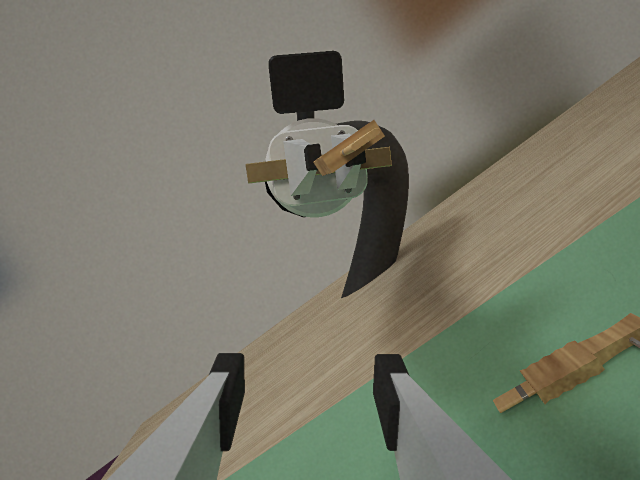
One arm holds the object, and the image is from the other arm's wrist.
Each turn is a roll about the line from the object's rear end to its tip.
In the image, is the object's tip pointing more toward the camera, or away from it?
toward

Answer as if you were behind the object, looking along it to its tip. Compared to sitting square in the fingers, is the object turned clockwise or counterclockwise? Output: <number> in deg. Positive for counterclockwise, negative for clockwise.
-27
